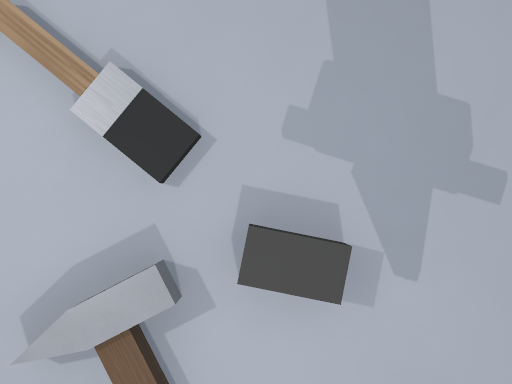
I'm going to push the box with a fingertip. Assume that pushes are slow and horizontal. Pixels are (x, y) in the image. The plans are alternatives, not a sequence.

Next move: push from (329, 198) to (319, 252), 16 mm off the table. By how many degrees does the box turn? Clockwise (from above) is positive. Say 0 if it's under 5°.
15

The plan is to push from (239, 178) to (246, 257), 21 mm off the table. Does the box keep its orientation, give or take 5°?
No

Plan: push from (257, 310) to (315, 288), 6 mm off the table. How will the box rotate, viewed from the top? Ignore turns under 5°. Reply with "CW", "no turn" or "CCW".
CCW
